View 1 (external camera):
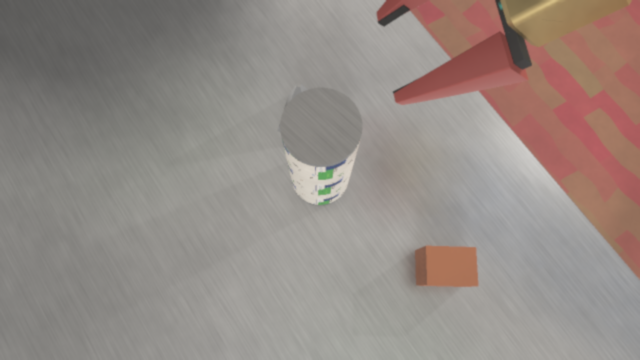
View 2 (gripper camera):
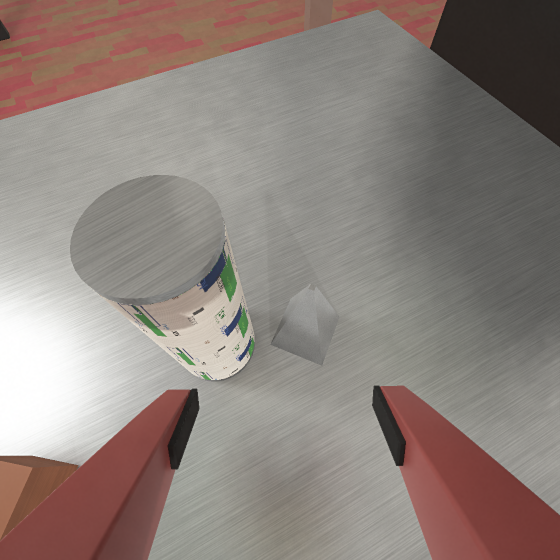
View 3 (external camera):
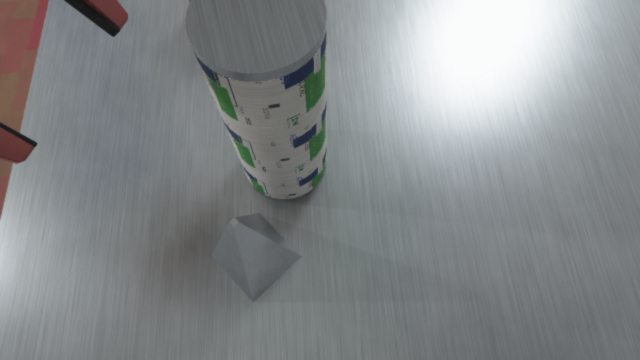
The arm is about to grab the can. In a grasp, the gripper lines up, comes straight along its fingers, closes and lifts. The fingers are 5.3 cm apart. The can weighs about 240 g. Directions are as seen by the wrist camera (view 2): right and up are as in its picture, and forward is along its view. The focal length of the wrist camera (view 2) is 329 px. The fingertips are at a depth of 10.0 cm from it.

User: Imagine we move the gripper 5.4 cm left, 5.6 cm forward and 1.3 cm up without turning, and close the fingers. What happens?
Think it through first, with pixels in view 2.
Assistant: Open fingertips: [113, 329] and [225, 327]
Their height above the table: 7.9 cm
Way in: a finger hits the can at [223, 324].
Answer: A finger hits the can on the way in.

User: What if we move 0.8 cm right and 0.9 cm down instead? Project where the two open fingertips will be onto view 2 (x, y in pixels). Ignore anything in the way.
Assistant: [226, 426] and [399, 423]

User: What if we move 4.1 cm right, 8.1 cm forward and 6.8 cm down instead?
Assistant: [310, 468] and [406, 466]

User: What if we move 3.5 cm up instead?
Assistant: [198, 282] and [372, 279]

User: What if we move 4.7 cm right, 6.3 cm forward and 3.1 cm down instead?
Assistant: [324, 413] and [431, 412]

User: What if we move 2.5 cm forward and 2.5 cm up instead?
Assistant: [215, 308] and [353, 305]

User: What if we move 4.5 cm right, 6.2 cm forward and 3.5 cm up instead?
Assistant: [321, 282] and [429, 280]

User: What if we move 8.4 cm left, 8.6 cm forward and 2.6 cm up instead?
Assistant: [88, 298] and [181, 296]

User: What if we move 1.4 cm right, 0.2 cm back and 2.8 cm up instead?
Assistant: [245, 307] and [423, 303]
